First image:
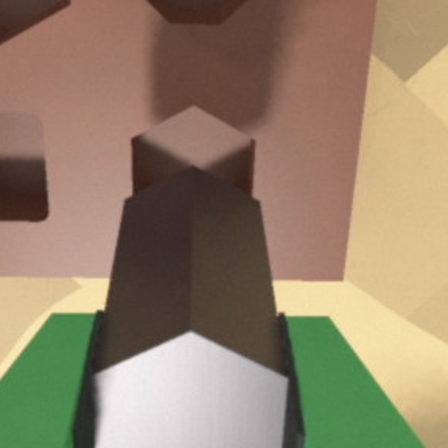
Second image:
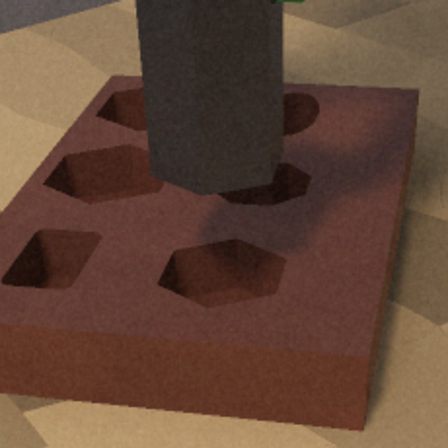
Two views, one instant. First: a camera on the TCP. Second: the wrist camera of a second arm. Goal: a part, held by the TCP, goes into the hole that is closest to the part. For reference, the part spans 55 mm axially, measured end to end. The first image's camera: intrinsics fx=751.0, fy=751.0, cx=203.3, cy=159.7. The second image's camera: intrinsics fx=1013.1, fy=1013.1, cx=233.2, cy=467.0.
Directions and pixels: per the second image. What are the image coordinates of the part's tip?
[217, 164]
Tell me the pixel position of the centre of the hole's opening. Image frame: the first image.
[192, 171]
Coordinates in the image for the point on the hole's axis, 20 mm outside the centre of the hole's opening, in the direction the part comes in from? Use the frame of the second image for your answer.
[219, 201]
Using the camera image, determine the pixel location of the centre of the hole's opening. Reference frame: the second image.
[223, 271]
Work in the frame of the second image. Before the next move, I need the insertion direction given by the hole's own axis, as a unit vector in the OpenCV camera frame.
[0.03, 0.75, 0.66]
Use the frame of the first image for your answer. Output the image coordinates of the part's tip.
[191, 233]
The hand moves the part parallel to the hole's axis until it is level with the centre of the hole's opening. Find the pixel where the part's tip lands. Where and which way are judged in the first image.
[192, 173]
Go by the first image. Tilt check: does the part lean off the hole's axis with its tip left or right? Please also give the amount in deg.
0°
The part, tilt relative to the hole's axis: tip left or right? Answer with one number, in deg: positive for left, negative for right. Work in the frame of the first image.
0
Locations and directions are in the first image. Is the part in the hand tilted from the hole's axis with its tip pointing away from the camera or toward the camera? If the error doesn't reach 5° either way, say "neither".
neither
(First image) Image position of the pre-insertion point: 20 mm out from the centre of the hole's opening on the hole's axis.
[192, 209]
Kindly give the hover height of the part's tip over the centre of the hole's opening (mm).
30.0
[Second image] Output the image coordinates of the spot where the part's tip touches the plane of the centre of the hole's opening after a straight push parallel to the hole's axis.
[222, 272]
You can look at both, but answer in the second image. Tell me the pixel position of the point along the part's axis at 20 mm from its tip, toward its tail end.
[214, 82]
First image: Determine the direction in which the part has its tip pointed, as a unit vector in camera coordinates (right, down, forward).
[-0.01, -0.43, 0.90]
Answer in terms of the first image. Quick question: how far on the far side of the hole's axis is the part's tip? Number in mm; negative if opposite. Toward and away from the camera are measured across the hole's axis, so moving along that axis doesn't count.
0.4
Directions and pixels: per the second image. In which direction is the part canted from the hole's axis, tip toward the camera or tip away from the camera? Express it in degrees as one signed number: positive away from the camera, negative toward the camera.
0
